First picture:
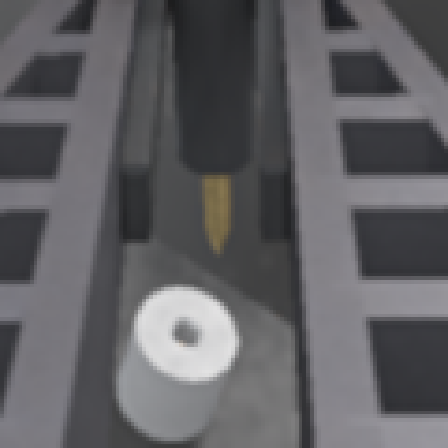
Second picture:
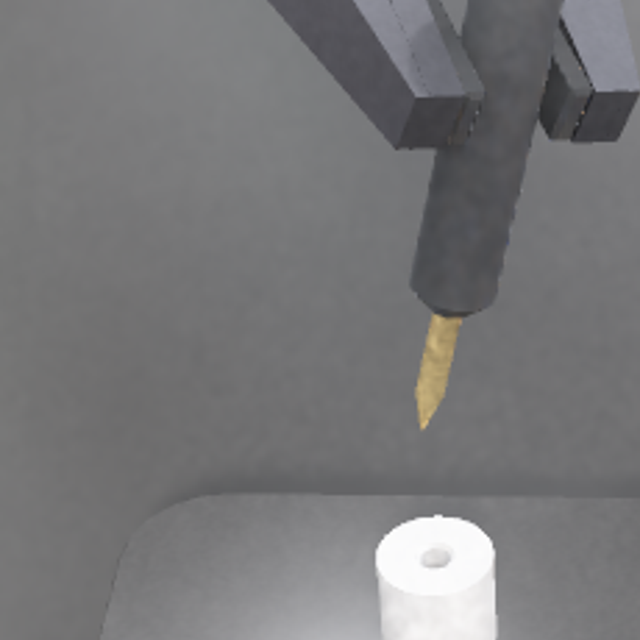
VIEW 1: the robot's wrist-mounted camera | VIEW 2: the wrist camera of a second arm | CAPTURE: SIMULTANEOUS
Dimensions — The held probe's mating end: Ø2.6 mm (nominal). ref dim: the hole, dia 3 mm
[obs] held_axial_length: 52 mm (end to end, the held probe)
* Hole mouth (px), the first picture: [186, 332]
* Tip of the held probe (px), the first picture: [218, 251]
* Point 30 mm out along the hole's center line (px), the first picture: [253, 138]
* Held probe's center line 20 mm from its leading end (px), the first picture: [215, 111]
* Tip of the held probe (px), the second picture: [422, 428]
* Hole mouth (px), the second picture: [435, 555]
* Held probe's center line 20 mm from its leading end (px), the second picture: [462, 243]
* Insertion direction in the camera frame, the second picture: [0.02, 0.81, 0.59]
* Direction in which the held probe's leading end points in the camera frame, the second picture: [-0.20, 0.85, 0.48]
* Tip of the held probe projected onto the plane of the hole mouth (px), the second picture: [429, 547]
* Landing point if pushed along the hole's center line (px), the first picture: [186, 343]

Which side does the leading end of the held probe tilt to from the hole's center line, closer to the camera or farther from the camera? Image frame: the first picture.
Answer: Farther

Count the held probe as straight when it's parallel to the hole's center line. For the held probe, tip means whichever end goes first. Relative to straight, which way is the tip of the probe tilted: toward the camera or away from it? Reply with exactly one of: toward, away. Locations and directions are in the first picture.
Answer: away

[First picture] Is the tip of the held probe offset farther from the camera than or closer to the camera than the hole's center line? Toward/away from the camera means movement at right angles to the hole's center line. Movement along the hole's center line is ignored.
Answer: Closer

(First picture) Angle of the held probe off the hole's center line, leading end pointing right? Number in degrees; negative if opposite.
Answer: 14

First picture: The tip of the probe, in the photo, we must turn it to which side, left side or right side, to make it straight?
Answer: left
